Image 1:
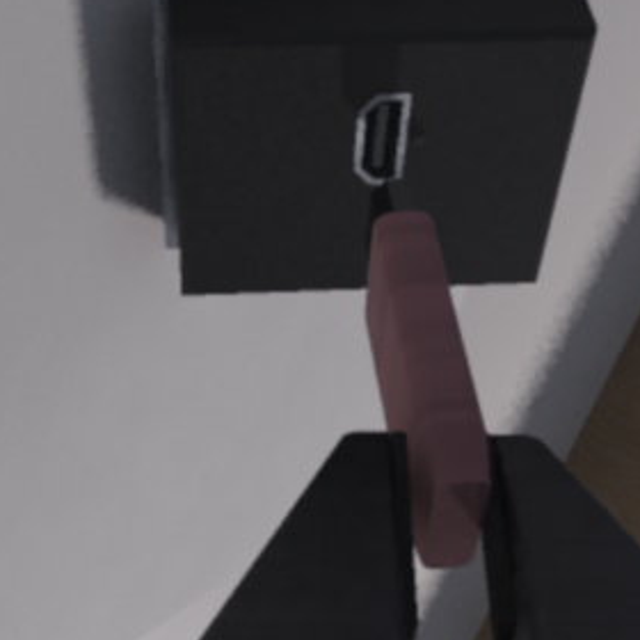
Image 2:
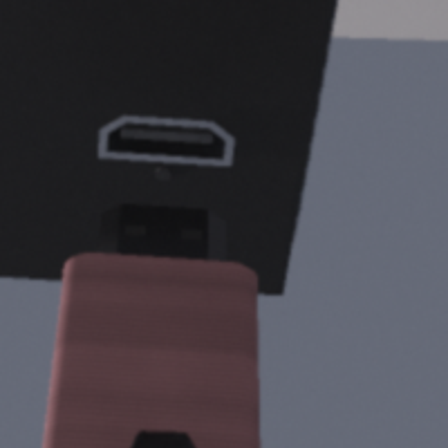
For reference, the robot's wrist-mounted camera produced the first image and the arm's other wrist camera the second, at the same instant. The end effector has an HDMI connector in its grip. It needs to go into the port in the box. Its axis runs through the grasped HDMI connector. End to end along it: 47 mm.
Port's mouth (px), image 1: (381, 140)
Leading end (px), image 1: (385, 216)
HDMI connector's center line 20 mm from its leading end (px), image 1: (411, 333)
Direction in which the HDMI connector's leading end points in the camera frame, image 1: [-0.11, -0.72, 0.68]
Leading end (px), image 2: (163, 218)
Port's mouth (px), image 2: (166, 140)
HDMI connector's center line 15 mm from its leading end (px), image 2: (158, 321)
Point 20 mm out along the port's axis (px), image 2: (160, 258)
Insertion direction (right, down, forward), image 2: [0.04, -0.68, 0.74]
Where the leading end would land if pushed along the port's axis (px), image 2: (167, 132)
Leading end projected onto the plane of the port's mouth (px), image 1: (371, 140)
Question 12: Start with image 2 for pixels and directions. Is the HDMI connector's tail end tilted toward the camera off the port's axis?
No
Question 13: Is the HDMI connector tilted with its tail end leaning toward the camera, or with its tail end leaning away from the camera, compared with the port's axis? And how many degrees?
2° away
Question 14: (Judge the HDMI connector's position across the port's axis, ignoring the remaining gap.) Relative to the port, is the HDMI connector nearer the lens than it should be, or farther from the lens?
Nearer
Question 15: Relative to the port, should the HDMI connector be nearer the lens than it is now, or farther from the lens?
Farther
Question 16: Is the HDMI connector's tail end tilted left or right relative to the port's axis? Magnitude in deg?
0°
